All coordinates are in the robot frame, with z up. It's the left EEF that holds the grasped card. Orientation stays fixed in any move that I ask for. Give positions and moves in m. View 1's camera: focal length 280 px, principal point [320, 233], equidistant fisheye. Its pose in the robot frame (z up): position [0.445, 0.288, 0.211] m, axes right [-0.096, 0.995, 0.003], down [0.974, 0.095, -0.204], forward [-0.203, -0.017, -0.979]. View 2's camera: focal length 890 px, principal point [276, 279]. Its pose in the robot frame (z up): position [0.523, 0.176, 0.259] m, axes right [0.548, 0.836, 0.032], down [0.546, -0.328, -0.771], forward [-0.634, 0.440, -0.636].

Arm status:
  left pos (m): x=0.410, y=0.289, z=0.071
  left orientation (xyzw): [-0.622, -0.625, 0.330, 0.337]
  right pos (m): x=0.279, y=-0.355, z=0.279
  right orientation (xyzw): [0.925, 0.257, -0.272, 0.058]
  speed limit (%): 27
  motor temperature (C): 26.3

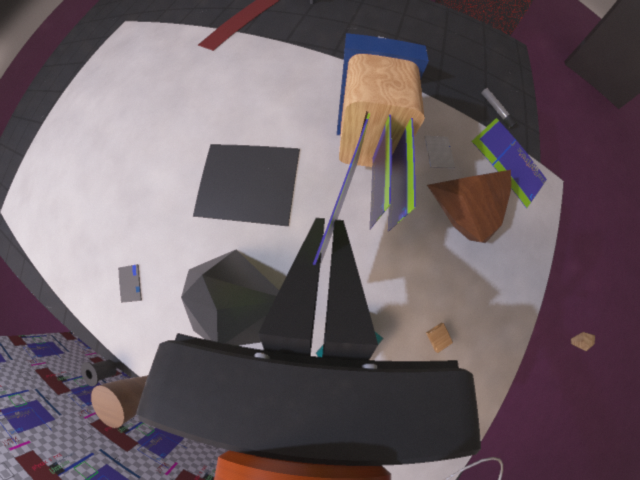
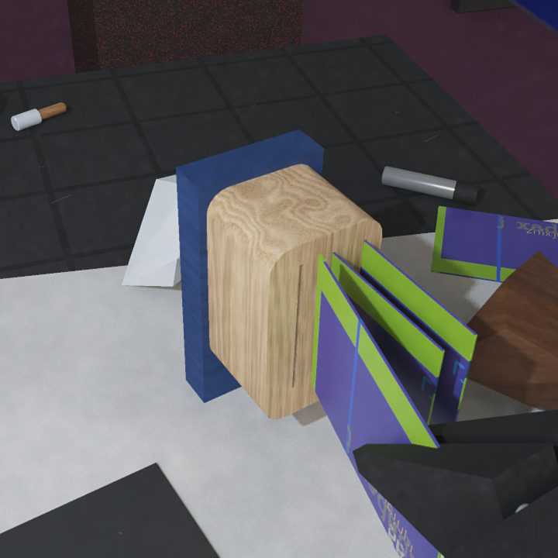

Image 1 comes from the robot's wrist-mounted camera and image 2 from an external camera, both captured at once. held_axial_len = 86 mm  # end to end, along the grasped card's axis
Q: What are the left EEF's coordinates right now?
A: x=0.410, y=0.289, z=0.071
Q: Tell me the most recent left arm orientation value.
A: [-0.622, -0.625, 0.330, 0.337]
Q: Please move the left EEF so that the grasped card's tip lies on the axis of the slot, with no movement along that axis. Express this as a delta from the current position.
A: x=0.000, y=0.000, z=-0.011
